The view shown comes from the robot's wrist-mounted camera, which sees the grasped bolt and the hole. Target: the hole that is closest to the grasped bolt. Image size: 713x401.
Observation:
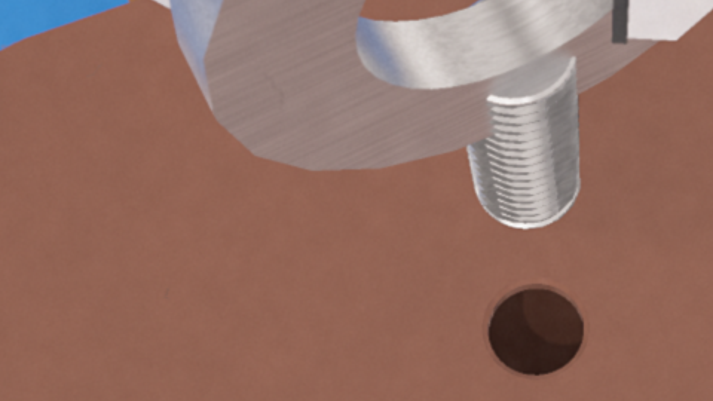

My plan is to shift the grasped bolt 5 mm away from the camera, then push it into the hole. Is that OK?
No. That move goes the wrong way. Shift the grasped bolt 5 mm towards the camera. Then guide it straight in.
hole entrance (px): (536,327)
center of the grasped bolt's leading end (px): (527,181)
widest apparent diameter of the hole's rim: 97 px
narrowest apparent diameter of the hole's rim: 91 px
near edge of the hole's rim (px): (537,373)
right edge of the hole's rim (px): (584,325)
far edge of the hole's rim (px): (534,282)
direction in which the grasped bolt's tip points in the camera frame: [-0.04, 0.37, 0.93]
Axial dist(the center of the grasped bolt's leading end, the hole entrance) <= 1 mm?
no
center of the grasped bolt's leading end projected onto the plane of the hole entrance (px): (531,286)
